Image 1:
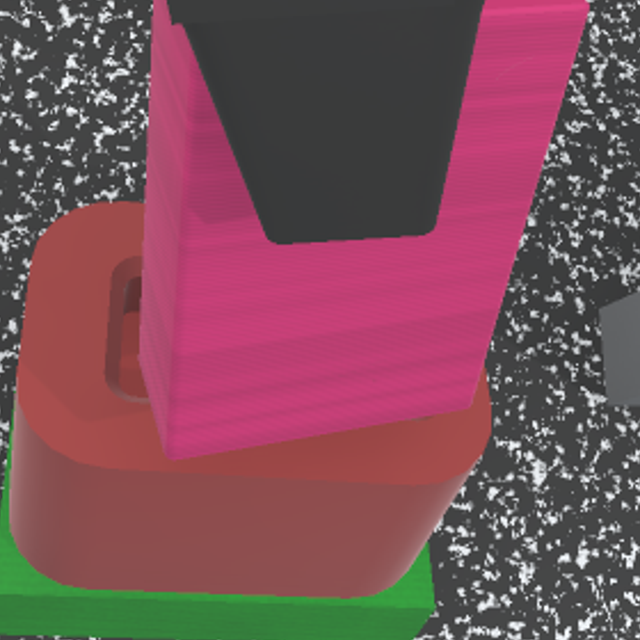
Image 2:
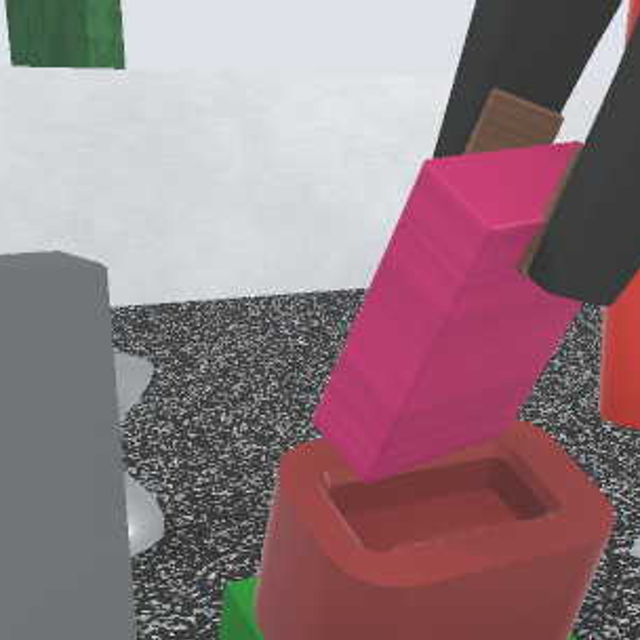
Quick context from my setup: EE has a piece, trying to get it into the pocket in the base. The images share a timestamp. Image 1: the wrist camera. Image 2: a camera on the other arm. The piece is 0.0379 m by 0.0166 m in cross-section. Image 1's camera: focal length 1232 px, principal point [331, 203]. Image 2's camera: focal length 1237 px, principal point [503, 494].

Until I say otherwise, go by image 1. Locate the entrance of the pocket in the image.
[277, 336]
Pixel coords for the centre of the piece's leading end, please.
[305, 383]
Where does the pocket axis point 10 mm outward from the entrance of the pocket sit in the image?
[292, 292]
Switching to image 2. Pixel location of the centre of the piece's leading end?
[412, 427]
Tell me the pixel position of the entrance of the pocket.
[442, 493]
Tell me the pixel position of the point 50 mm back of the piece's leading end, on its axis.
[522, 213]
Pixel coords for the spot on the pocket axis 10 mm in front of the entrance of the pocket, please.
[454, 451]
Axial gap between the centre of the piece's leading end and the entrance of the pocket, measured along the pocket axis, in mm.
7.1 mm
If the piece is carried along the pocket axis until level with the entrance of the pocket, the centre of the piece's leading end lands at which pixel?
[404, 457]
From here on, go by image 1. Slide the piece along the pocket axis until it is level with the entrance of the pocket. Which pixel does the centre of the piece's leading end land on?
[293, 413]
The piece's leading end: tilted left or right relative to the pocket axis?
Right
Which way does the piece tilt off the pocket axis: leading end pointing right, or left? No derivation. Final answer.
Right
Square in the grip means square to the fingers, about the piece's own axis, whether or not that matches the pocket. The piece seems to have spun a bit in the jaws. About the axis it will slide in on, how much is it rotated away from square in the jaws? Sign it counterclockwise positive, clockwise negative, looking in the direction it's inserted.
14°
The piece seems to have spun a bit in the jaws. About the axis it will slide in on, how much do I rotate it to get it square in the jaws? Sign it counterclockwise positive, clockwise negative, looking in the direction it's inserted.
-14°
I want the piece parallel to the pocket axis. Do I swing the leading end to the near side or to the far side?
Far side
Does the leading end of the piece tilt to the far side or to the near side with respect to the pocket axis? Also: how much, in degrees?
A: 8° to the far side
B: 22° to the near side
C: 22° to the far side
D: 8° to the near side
D
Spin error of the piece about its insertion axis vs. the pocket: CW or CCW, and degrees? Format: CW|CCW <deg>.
CCW 13
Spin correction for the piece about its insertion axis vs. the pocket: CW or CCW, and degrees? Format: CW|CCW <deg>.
CW 13
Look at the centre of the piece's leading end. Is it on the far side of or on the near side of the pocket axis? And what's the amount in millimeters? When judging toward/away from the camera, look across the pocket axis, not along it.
Near side, 10.2 mm
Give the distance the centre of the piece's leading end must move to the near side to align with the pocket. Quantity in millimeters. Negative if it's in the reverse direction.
-10.2
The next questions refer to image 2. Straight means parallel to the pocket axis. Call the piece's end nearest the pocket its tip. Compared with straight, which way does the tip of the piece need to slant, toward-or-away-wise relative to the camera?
Toward the camera
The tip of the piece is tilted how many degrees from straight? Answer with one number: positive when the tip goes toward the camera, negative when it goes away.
-5°
